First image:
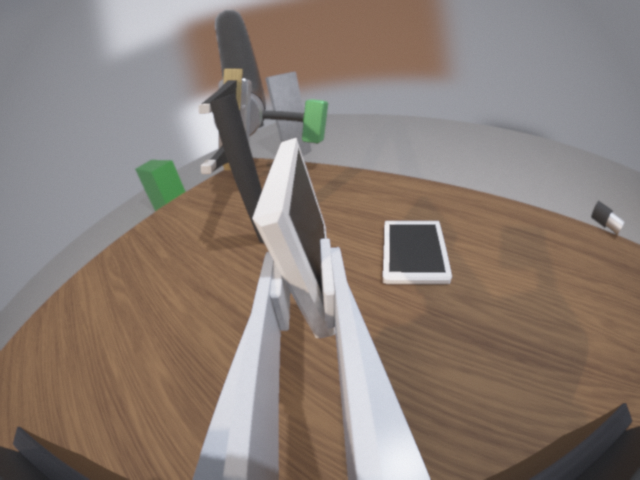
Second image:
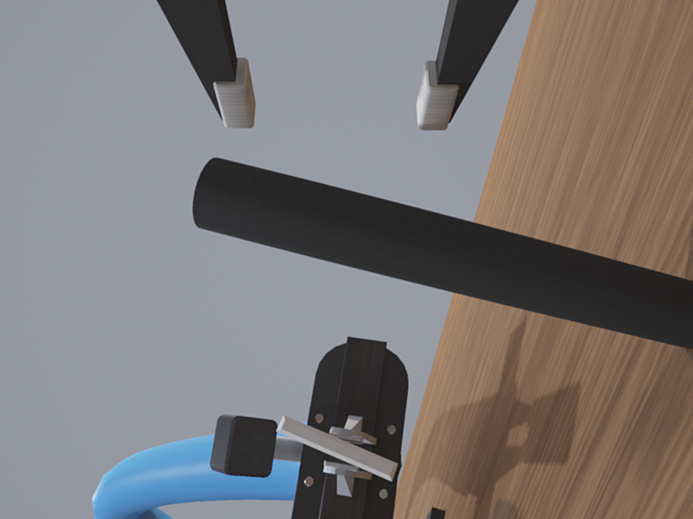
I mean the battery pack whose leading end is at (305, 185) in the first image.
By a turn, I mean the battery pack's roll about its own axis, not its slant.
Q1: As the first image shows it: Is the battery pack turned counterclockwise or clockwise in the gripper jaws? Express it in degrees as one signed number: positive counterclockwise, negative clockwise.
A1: 13
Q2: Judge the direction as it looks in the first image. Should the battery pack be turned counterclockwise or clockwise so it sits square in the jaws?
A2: Clockwise
